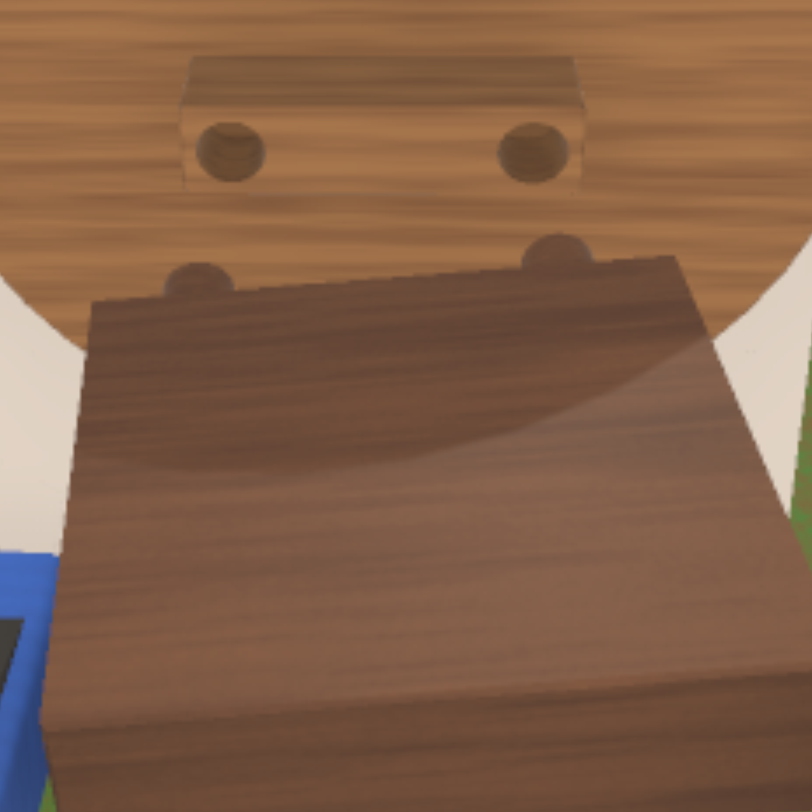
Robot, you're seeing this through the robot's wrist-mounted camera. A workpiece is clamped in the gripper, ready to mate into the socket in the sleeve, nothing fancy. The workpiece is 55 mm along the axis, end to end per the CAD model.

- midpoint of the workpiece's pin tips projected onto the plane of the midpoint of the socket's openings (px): (378, 118)

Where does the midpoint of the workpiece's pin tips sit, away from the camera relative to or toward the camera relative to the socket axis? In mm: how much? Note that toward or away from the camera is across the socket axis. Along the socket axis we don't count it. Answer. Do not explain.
toward, 5 mm

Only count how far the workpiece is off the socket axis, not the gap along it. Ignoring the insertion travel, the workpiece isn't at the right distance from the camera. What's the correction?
Move it farther from the camera.
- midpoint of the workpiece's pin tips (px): (377, 274)
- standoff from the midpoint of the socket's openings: 30 mm
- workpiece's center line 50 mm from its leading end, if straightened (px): (374, 710)

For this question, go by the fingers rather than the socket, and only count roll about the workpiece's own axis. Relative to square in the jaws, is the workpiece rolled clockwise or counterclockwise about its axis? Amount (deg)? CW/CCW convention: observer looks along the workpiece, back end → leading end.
counterclockwise, 2°

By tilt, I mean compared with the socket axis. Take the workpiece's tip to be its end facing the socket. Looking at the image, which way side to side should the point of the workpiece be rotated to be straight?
Right

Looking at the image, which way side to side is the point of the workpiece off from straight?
Left
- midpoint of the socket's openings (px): (381, 152)

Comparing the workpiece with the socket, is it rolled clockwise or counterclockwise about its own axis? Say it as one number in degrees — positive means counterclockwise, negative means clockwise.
2

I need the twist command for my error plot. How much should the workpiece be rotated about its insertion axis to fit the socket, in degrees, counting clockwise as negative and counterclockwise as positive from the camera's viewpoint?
-2°

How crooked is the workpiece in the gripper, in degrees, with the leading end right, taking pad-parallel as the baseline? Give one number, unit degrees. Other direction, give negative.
-7
